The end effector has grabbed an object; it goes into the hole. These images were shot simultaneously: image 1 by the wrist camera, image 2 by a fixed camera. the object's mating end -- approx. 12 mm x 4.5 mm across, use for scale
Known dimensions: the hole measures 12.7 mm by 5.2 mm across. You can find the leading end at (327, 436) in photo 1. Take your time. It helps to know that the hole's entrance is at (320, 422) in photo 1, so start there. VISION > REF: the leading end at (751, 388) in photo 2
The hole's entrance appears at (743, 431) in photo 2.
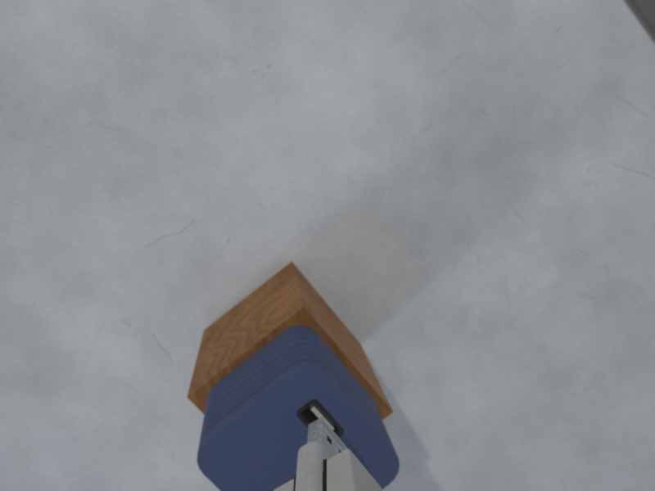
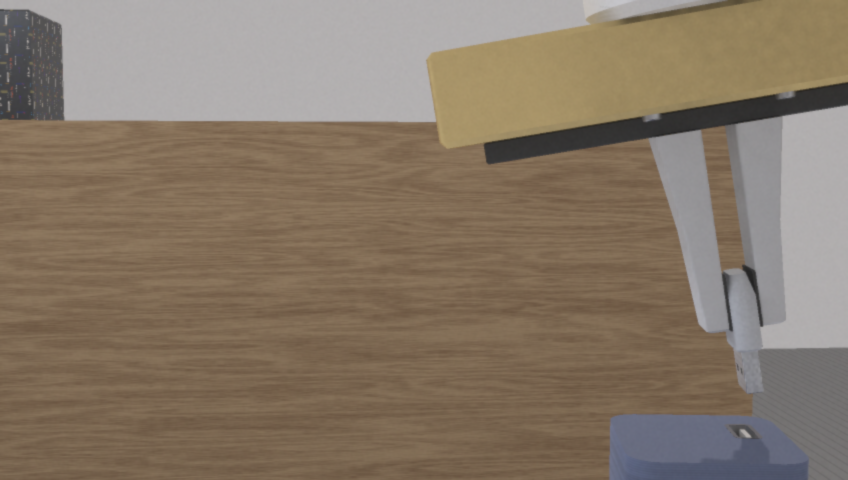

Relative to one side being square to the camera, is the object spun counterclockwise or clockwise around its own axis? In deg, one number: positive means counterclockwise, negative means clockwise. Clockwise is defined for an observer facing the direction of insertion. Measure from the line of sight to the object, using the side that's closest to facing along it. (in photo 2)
+10
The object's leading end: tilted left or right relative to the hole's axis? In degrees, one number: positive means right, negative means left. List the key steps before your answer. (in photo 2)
Leading end at (751, 388)
30 mm back along its center line: (735, 280)
If it were straight, that would be at (754, 279)
The difference has a component of 18.7 px left
At about 3.85 px/mm, that's 18.7 / 3.85 = 4.9 mm
Its back end leans asin(4.9 / 30) = 9° that way, so its leading end points right
So: +9
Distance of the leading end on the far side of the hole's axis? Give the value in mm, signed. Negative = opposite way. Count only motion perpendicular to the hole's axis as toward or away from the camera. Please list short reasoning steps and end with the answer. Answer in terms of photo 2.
Photo 2: leading end at (751, 388), hole at (743, 431)
Photo 1: leading end at (327, 436), hole at (320, 422)
Let g be the gap along the axis, d the offset away from photo 2's camera, and s the offset to the right in photo 2
s ≈ 1.7 mm
In photo 2 it looks 11.8 mm out along the axis: 0.97 g + 0.25 d = 11.8
In photo 1 it looks 3.7 mm out along the axis: 0.54 g - 0.82 d - 0.18 s = 3.7
Solving: g = 11.5 mm, d = 2.7 mm
So: +2.7
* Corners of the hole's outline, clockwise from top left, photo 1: (299, 413), (314, 402), (341, 431), (326, 442)
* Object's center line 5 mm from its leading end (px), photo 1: (327, 449)
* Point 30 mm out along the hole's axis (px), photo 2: (746, 322)
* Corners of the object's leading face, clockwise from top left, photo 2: (738, 384), (754, 382), (764, 392), (747, 394)
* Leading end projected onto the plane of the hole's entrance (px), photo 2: (749, 429)
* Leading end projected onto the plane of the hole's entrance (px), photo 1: (322, 412)
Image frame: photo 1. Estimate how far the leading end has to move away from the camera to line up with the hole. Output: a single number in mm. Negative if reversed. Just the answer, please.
+3.0
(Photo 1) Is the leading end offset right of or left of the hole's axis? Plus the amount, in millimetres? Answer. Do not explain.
Right, 1.1 mm
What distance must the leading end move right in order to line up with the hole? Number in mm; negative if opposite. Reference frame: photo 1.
-1.1
